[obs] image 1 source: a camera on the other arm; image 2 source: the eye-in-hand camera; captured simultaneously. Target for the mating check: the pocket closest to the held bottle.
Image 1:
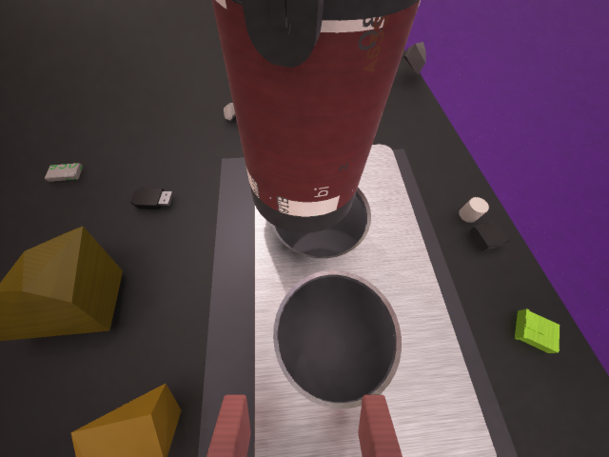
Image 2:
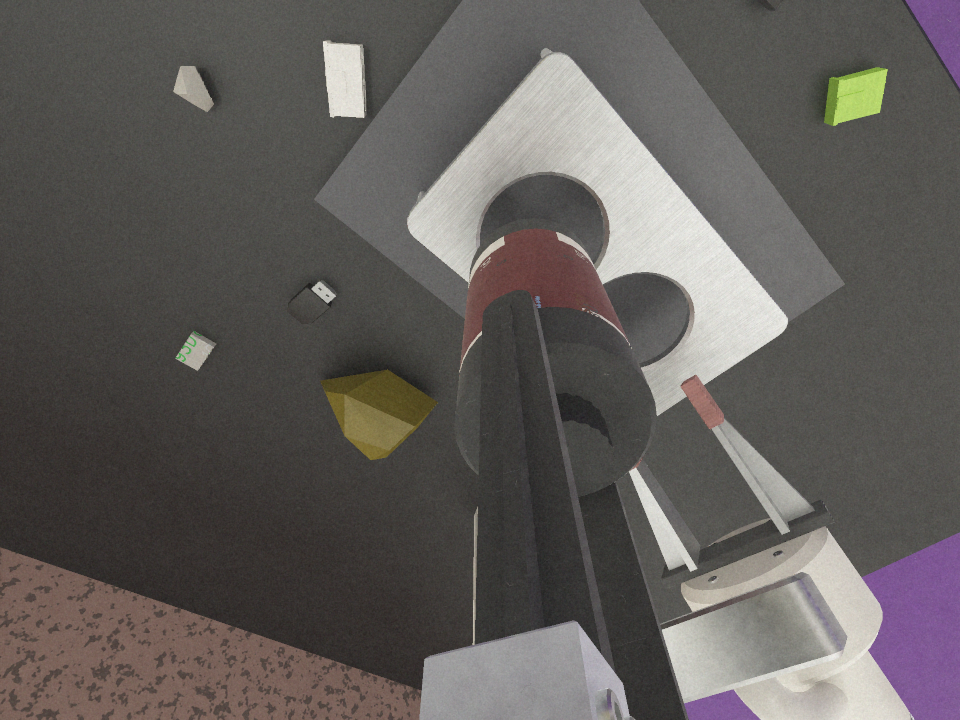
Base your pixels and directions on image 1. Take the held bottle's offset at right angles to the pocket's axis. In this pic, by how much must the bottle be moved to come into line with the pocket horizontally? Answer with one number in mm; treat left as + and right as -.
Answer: -11.7 mm
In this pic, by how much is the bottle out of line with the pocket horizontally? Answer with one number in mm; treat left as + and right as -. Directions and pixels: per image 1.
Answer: +11.7 mm
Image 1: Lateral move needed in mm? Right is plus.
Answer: 11.7 mm
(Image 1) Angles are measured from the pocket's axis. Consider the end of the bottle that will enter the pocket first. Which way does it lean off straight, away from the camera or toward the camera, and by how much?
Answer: Toward the camera, 3°
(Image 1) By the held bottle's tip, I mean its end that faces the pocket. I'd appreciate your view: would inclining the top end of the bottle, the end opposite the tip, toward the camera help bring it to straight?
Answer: Yes
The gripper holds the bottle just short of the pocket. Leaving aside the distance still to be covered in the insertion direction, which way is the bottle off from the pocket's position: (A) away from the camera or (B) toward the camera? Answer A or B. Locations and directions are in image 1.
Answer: B
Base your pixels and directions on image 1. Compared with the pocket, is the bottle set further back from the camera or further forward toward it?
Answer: Further forward
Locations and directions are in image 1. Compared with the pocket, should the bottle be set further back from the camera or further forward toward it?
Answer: Further back
